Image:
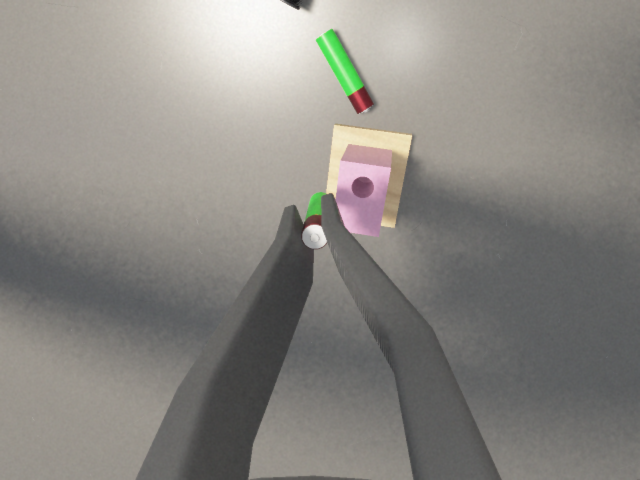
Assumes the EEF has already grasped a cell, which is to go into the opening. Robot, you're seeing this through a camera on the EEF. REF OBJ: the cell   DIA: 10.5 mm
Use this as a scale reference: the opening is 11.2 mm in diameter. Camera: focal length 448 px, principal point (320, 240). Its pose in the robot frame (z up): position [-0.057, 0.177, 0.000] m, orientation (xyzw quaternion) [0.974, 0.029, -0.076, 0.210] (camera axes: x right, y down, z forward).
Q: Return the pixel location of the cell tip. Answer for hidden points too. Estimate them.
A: (321, 202)

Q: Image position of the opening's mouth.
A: (362, 187)

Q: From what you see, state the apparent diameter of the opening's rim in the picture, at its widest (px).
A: 23

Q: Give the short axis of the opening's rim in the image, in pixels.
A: 21

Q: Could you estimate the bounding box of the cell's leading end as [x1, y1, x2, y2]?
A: [310, 192, 331, 213]

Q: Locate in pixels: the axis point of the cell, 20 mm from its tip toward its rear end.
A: (318, 216)

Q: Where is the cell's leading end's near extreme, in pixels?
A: (324, 192)

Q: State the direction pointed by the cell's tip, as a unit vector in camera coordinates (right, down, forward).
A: [0.05, -0.37, 0.93]

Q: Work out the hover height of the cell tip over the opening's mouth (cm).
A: 1.93

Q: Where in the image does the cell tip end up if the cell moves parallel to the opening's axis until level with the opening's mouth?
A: (327, 190)

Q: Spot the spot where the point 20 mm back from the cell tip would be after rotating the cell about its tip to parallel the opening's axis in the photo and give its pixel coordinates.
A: (313, 218)

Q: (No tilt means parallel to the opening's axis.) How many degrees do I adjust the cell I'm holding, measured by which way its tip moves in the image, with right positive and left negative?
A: 5°

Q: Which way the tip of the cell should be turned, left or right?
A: It should be turned to the right.

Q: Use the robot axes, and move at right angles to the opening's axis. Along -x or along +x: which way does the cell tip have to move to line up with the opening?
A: +x

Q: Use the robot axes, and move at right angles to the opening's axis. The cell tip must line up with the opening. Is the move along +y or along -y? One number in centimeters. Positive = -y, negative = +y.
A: -0.28

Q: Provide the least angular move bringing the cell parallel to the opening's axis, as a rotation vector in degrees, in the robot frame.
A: [3, -6, 0]

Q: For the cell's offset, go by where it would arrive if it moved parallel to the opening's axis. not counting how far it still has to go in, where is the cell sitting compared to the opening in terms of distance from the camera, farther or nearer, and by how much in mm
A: farther, 7.7 mm

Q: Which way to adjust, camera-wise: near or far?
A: Near.

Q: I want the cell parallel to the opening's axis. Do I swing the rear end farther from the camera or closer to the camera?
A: Farther

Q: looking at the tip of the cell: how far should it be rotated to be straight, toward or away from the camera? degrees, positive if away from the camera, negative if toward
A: -4°

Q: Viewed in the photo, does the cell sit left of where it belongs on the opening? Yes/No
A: Yes

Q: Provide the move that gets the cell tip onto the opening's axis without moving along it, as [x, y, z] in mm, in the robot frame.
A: [17.7, 2.8, 0.0]
